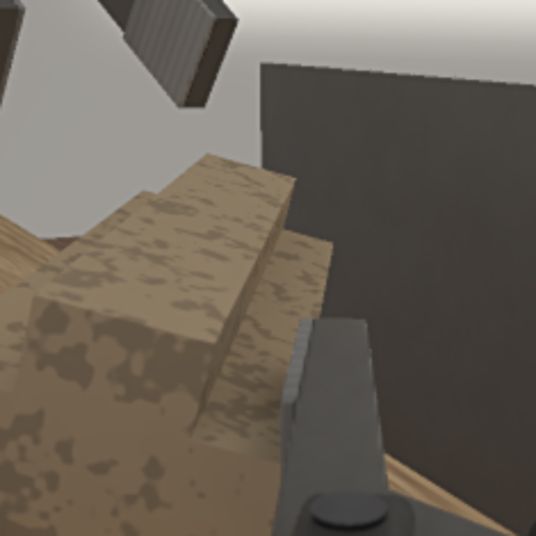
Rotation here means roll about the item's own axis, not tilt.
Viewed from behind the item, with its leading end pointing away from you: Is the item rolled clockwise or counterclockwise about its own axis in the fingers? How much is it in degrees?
15° clockwise
